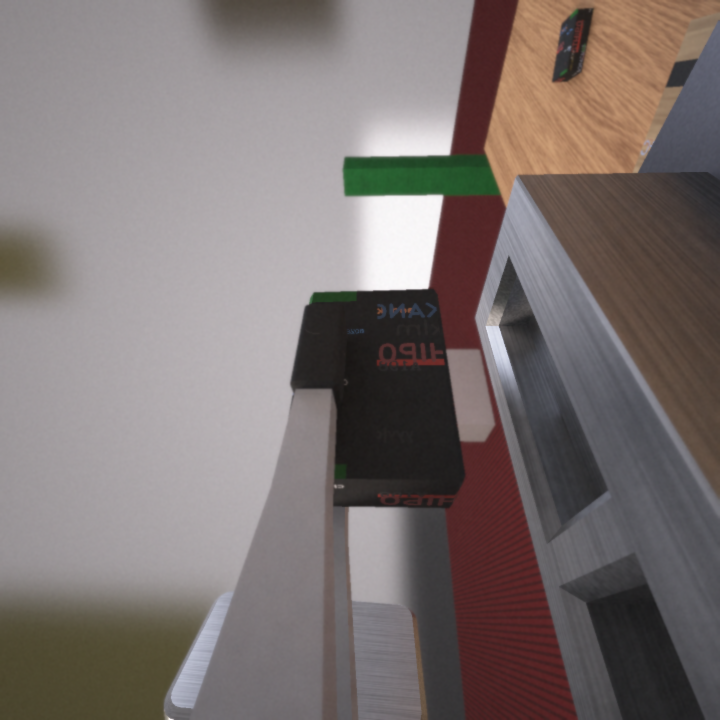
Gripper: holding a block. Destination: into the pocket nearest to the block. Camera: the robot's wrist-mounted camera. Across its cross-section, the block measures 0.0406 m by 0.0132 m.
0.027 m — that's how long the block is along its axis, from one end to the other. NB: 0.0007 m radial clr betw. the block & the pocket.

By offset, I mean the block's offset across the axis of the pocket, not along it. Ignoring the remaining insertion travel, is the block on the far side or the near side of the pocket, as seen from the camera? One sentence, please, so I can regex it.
It is on the far side.
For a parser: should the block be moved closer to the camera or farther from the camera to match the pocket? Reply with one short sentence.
It should be moved closer to the camera.
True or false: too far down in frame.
True
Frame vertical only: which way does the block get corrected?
Toward the top
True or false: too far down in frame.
True
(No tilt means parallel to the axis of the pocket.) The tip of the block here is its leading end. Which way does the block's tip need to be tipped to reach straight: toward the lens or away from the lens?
Away from the lens, by 2°.
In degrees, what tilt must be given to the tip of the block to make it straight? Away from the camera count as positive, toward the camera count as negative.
+2°
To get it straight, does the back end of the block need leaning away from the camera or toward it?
Toward the camera
